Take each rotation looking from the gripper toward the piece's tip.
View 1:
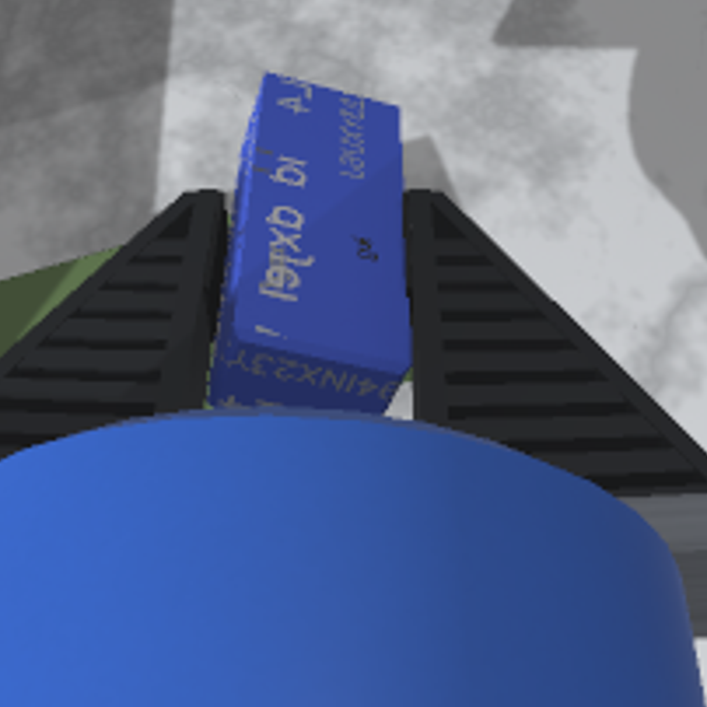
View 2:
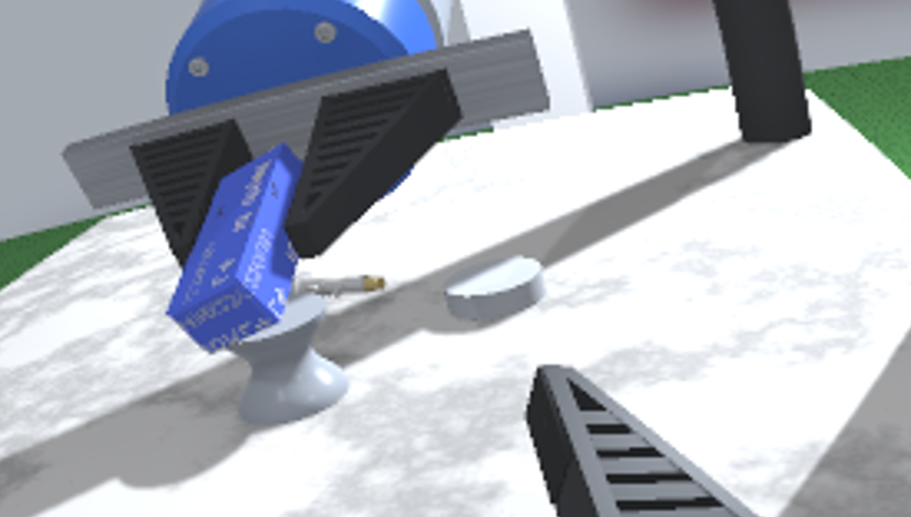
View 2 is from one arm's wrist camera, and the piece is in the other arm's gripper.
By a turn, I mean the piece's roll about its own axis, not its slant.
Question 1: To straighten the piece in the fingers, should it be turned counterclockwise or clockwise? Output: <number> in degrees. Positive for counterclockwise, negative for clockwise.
18
